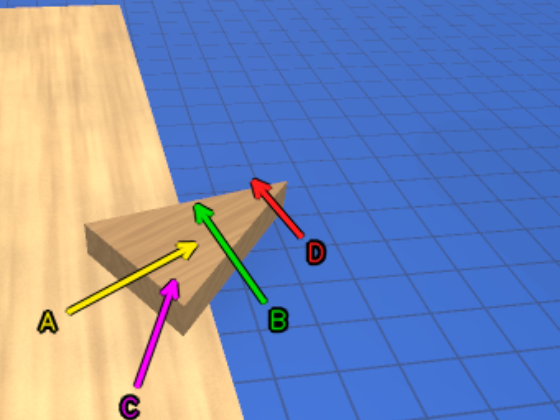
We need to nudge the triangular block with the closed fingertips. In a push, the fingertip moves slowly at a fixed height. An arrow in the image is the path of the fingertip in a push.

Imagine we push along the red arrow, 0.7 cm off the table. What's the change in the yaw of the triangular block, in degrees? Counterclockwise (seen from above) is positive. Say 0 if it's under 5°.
24
